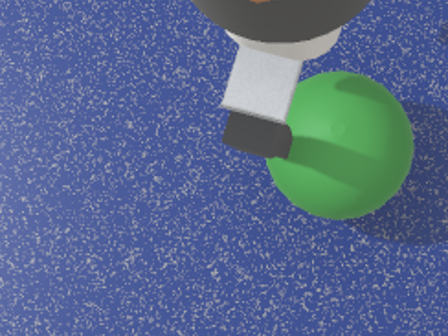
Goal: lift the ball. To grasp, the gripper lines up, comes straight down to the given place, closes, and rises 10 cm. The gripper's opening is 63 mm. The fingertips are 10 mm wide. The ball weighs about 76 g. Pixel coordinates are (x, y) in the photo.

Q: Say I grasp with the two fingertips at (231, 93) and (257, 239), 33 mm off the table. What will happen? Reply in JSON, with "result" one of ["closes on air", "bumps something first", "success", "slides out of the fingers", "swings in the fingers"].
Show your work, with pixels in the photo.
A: Way in: clear.
Between the pads: nothing. They close 4 mm to the side of it.
Answer: {"result": "closes on air"}
